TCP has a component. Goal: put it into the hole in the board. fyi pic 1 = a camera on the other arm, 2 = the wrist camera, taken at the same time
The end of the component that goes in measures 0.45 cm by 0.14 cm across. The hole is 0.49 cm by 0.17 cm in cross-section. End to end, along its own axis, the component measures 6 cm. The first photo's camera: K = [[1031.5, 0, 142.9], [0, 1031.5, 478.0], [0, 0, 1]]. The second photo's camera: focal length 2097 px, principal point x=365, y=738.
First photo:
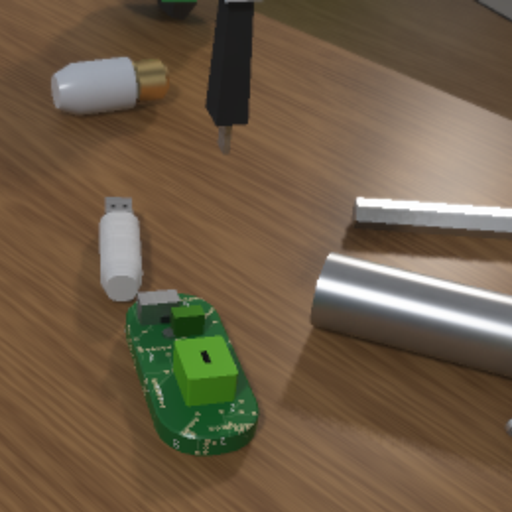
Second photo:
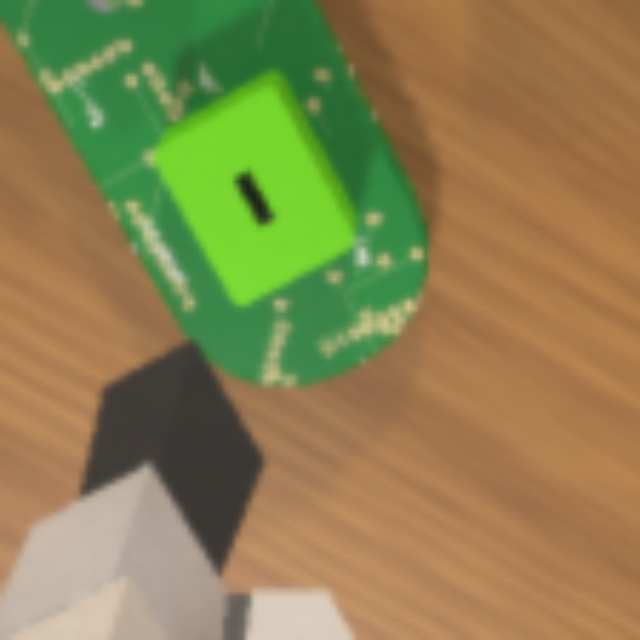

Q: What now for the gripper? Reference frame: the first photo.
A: It's lined up and straight, so guide it straight in.
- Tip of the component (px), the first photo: x=223, y=149
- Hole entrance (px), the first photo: x=205, y=357
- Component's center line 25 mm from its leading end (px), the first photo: x=234, y=26
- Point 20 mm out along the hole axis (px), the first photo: x=211, y=287
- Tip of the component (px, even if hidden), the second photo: x=196, y=387
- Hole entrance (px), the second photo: x=254, y=199
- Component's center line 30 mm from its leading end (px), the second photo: x=142, y=564
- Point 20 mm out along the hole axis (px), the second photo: x=236, y=256
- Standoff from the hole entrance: 5.39 cm
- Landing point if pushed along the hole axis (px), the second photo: x=254, y=198
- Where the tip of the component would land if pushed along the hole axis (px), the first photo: x=205, y=356
